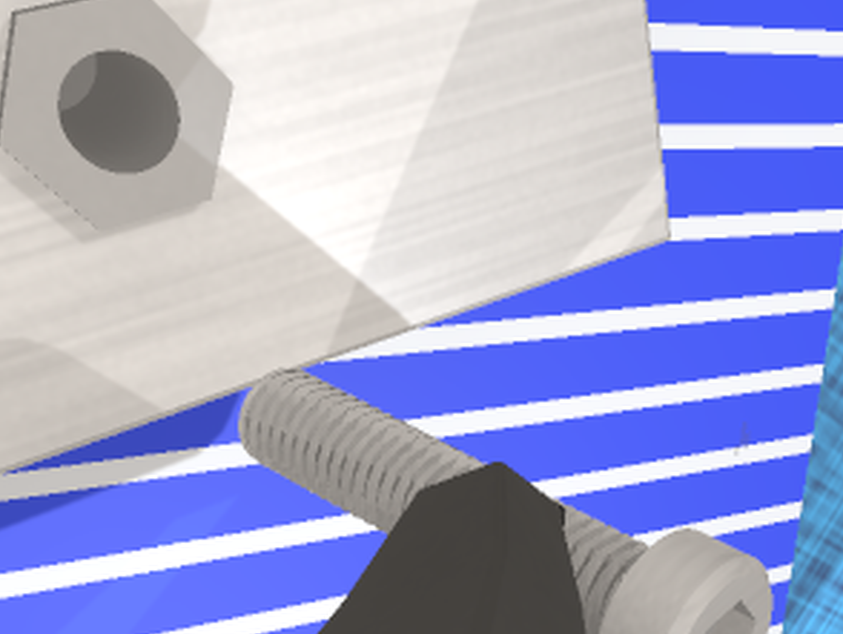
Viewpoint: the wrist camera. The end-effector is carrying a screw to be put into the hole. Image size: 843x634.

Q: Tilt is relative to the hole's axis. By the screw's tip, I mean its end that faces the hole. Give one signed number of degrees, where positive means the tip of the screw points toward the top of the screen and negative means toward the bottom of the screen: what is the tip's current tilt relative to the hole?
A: 6

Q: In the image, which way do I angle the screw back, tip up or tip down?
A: Tip down

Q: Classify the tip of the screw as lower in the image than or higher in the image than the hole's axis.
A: Lower

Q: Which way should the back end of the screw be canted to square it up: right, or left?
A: It should be canted left.
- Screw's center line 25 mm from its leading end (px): [609, 591]
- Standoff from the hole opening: 22 mm
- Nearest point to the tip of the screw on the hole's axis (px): [239, 198]
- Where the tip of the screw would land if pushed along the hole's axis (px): [163, 303]
